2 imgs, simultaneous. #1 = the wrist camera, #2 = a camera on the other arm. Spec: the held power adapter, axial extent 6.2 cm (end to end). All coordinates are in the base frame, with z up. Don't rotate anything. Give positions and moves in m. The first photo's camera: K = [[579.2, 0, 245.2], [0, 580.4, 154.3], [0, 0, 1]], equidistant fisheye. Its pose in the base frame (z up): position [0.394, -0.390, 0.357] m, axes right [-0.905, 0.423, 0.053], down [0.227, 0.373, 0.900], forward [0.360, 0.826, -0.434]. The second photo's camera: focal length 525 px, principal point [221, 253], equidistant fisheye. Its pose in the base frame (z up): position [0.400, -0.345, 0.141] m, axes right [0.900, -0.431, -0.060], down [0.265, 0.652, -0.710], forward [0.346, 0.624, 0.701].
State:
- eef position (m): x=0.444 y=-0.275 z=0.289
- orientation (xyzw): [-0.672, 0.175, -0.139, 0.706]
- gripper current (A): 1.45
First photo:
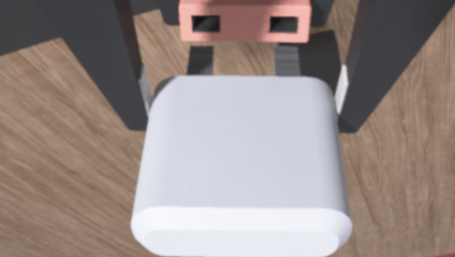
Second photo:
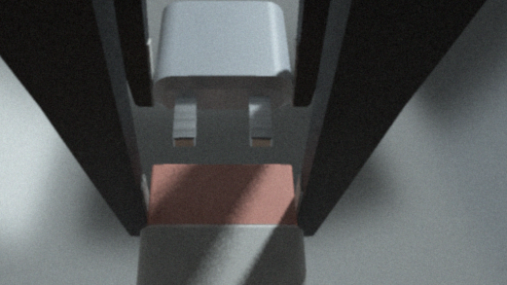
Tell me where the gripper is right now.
x=0.444 y=-0.275 z=0.289

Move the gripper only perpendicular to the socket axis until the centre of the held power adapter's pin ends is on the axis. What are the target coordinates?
x=0.444 y=-0.275 z=0.289
